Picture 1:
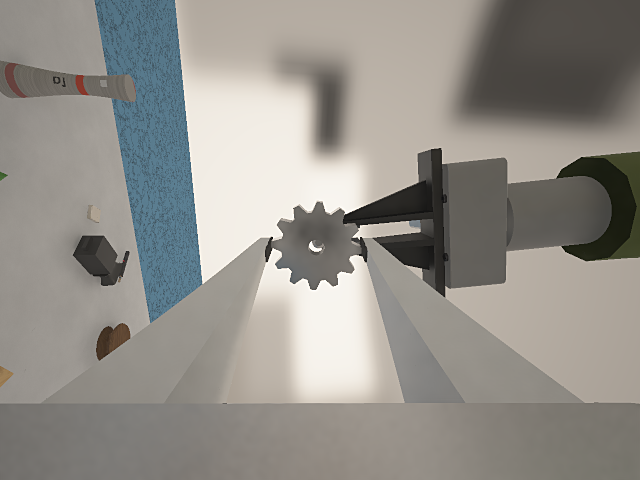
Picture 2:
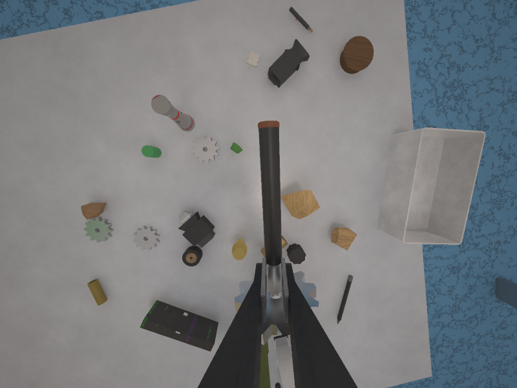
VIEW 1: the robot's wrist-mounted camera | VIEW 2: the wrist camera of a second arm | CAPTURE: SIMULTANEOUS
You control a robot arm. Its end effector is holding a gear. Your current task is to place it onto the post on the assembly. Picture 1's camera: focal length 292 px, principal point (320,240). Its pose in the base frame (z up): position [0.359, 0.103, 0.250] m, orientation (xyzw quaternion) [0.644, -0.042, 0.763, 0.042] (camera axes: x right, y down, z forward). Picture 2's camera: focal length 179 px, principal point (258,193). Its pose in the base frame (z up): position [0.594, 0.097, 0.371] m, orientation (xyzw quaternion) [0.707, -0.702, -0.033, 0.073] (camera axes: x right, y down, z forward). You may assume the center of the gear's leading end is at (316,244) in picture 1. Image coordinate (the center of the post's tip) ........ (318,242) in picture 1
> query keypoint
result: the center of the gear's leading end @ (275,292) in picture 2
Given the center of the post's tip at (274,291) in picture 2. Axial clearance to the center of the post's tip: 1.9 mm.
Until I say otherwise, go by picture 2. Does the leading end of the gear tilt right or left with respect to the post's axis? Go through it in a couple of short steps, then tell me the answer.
Leading end at (275,292)
10 mm back along its center line: (276,305)
If it were straight, that would be at (276,306)
The difference has a component of 0.7 px right
At about 1.64 px/mm, that's 0.7 / 1.64 = 0.4 mm
Its tail end leans asin(0.4 / 10) = 2° that way, so its leading end points left
Answer: Left
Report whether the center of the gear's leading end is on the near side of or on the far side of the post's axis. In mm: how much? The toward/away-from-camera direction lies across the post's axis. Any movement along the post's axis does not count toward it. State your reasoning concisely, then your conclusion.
Leading end at (275,292), post at (274,291)
Gap along the axis ≈ 1.9 mm
Pushed straight on, it lands at (275,289)
Its miss has a component of 2.0 px to the far side
Scale that way ≈ 1.32 px/mm
Offset = 2.0 / 1.32 = 1.5 mm
Answer: Far side, 1.5 mm
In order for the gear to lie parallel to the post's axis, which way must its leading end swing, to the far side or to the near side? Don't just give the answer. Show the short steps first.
Leading end at (275,292)
10 mm back along its center line: (276,305)
If it were straight, that would be at (276,306)
The difference has a component of 0.9 px to the far side
At about 1.4 px/mm, that's 0.9 / 1.4 = 0.6 mm
Its tail end leans asin(0.6 / 10) = 3° that way, so its leading end points to the near side
Answer: Far side
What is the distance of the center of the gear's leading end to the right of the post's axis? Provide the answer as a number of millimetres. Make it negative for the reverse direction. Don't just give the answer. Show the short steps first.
Leading end at (275,292), post at (274,291)
Gap along the axis ≈ 1.9 mm
Pushed straight on, it lands at (275,289)
Its miss has a component of 0.7 px right
Scale that way ≈ 1.7 px/mm
Offset = 0.7 / 1.7 = 0.4 mm
Answer: 0.4
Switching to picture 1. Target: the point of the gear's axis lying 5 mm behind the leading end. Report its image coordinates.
(316,246)
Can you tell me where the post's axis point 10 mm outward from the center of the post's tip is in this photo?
(320,246)
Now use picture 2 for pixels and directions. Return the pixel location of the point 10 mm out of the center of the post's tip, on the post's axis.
(275,305)
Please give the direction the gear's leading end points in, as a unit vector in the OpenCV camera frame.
[-0.10, -0.95, -0.30]
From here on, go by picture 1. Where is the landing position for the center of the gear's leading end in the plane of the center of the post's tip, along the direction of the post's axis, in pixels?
(316,243)
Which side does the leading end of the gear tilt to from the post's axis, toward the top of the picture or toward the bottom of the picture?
Up
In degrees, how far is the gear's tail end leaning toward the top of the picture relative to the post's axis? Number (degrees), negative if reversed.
-3
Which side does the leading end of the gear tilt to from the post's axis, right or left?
Right
